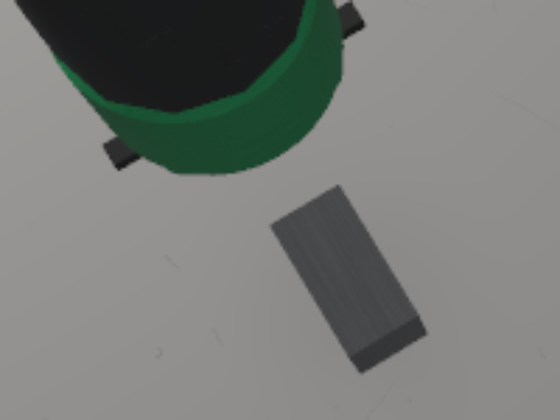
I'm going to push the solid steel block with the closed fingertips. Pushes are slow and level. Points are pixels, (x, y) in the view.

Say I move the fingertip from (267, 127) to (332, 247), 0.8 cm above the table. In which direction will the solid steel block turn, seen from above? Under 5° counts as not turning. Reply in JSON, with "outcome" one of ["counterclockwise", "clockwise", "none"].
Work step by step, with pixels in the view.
In the view, it goes mostly down.
The center of mass is at (350, 280). Projected to the push's height, it's at (353, 286).
The push's line passes through the center of mass.
Pushing down, through the center of mass, slides it with almost no turn.
Answer: {"outcome": "none"}
